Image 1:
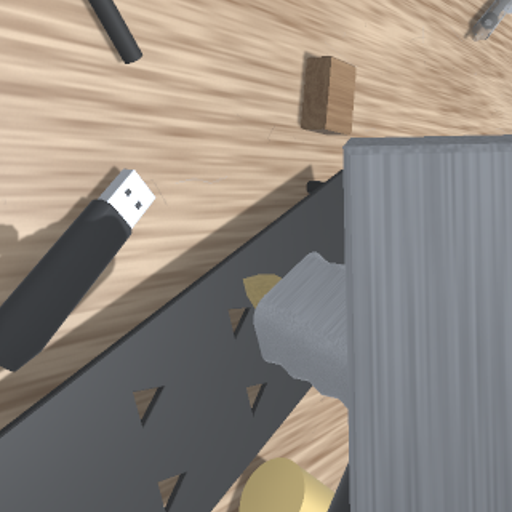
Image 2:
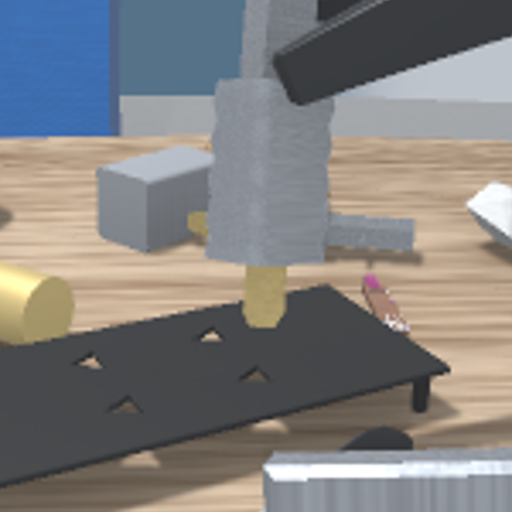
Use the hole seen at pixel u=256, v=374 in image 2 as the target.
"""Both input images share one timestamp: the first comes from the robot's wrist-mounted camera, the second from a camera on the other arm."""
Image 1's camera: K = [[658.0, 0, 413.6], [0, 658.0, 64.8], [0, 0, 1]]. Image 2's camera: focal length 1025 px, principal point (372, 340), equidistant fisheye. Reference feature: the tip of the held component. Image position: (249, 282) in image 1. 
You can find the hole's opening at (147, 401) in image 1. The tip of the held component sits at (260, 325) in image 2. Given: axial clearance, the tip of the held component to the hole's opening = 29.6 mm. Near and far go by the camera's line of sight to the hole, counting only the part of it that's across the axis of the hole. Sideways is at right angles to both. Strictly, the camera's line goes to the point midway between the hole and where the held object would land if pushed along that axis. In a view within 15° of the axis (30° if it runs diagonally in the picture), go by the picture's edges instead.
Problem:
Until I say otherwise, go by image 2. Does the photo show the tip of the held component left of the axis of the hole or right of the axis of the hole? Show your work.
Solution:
Tip at (260, 325), hole at (256, 374)
Gap along the axis ≈ 29.6 mm
Pushed straight in, it lands at (258, 438)
Its miss has a component of 3.6 px right
Scale that way ≈ 3.97 px/mm
Offset = 3.6 / 3.97 = 0.9 mm
Final answer: right

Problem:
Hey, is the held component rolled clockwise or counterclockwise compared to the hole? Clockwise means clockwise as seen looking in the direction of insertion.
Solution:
counterclockwise

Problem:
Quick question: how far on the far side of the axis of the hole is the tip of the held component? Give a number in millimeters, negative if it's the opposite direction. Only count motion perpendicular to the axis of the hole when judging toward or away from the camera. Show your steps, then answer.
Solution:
Image 2: tip at (260, 325), hole at (256, 374)
Image 1: tip at (249, 282), hole at (147, 401)
Let g be the gap along the axis, d the offset away from image 2's camera, and s the offset to the right in image 2
s ≈ 0.9 mm
In image 2 it looks 11.0 mm out along the axis: 0.89 g + 0.47 d = 11.0
In image 1 it looks -30.6 mm across the axis (down is positive): 0.95 d + 0.32 s = -30.6
Solving: g = 29.5 mm, d = -32.5 mm
Final answer: -32.5

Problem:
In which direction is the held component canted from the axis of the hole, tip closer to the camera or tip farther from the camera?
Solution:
closer

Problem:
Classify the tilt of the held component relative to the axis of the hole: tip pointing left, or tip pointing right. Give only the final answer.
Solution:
left

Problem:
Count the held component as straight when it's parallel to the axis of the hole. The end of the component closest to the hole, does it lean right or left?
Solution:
It leans left.
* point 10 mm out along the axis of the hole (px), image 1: (175, 408)
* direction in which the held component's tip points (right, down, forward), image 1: [-0.84, -0.20, 0.51]
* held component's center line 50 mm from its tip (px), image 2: (274, 101)
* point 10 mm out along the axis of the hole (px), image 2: (256, 340)
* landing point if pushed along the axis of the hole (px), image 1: (163, 272)

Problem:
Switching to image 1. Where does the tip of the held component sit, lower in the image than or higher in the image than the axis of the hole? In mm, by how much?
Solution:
higher, 31.6 mm

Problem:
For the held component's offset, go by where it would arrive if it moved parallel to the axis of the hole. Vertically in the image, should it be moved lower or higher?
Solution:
Lower
